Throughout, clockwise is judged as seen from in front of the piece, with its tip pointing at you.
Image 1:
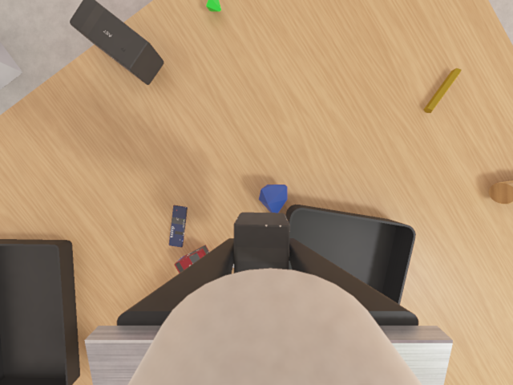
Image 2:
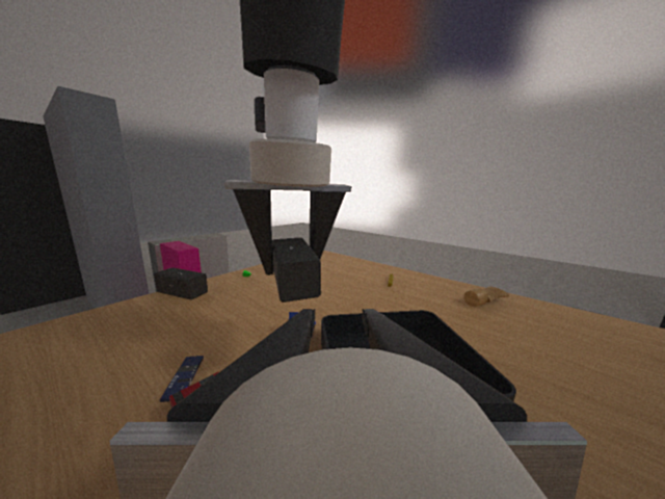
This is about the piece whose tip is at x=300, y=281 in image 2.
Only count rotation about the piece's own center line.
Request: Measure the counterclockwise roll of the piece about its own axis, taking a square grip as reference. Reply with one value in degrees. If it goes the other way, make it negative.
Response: 2

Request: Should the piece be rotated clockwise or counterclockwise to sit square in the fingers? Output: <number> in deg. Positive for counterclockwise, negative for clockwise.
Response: -2
